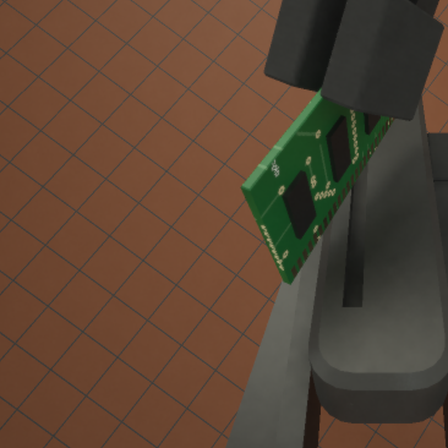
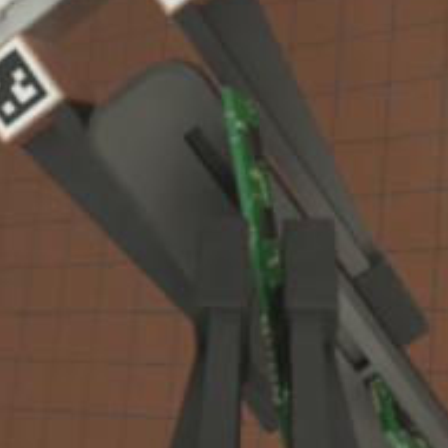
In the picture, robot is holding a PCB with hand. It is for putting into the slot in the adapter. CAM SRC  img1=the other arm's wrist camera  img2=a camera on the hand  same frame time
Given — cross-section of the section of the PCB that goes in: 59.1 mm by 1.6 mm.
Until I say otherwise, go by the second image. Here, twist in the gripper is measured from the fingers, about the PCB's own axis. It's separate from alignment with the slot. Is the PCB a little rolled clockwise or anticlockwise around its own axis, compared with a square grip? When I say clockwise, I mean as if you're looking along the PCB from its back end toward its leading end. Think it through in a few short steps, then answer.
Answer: Across its leading end, its midline runs from [252, 112] to [302, 402]
Square in the fingers, that would run from [279, 110] to [276, 404]
So it's rolled about 10° anticlockwise
So: Anticlockwise

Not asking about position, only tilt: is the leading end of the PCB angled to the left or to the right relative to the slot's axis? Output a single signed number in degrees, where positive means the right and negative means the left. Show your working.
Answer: Leading end at [277, 260]
30 mm back along its center line: [258, 273]
If it were straight, that would be at [277, 306]
The difference has a component of 19.5 px to the left
At about 6.22 px/mm, that's 19.5 / 6.22 = 3.1 mm
Its back end leans asin(3.1 / 30) = 6° that way, so its leading end points to the right
So: 6

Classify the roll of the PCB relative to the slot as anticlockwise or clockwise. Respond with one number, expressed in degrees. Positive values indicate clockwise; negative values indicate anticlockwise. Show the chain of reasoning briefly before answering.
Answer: Across its leading end, its midline runs from [252, 112] to [302, 402]
Matched to the slot, that would run from [193, 138] to [361, 380]
So it's rolled about 25° clockwise
So: 25

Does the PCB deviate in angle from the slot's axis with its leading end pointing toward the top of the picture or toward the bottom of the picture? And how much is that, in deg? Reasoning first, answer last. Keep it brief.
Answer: Leading end at [277, 260]
30 mm back along its center line: [258, 273]
If it were straight, that would be at [277, 306]
The difference has a component of 32.1 px toward the top of the picture
At about 5.97 px/mm, that's 32.1 / 5.97 = 5.4 mm
Its back end leans asin(5.4 / 30) = 10° that way, so its leading end points toward the bottom of the picture
So: Down, 10°
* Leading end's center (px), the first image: [357, 173]
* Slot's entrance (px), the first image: [358, 197]
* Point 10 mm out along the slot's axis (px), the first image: [357, 164]
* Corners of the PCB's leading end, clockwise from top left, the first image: [403, 94], [409, 96], [293, 281], [286, 278]
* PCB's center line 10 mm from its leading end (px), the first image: [354, 144]
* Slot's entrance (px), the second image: [280, 254]
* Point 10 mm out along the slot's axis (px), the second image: [280, 267]
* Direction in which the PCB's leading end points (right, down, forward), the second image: [0.12, -0.12, 0.98]
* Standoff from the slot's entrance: 8.3 mm
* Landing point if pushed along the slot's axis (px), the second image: [277, 250]
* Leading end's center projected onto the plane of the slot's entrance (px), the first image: [358, 200]
